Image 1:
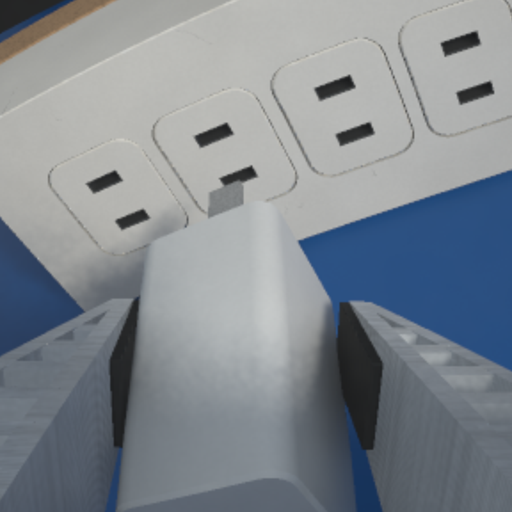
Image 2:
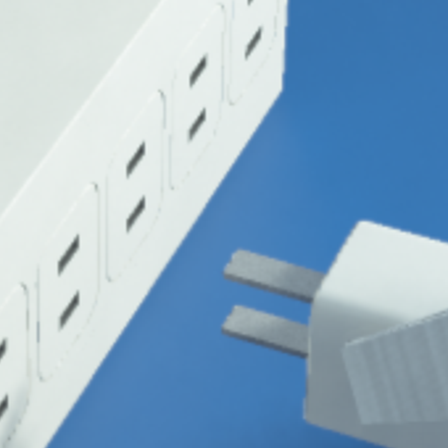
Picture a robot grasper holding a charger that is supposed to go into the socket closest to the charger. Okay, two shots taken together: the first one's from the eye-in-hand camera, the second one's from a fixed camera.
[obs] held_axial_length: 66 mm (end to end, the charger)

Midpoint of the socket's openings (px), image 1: (226, 156)
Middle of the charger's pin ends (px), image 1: (241, 212)
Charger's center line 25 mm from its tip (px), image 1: (243, 308)
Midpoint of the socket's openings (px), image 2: (68, 283)
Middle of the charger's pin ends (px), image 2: (228, 291)
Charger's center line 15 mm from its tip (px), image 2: (312, 316)
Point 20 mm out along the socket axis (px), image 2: (176, 315)
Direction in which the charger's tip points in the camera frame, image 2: [-0.89, -0.28, 0.36]
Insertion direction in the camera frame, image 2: [-0.89, -0.28, 0.36]
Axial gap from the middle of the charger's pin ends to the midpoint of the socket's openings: 27.3 mm
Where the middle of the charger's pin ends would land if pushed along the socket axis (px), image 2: (80, 248)
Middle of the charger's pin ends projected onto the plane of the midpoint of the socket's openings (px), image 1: (239, 135)
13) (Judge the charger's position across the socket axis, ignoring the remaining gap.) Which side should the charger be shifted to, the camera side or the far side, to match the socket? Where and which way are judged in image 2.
The camera side, 0.9 mm.
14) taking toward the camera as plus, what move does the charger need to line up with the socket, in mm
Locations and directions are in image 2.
+0.9 mm
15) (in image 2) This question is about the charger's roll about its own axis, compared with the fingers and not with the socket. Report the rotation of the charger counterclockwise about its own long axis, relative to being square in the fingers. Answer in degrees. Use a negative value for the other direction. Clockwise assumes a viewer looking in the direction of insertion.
27.6
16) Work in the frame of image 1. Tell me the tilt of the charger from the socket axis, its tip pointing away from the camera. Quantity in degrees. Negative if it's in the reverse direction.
0.0
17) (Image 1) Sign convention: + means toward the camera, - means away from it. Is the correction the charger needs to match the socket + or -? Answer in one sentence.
The correction is -.
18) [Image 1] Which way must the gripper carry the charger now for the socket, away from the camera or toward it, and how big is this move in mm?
Away from the camera, 5.7 mm.
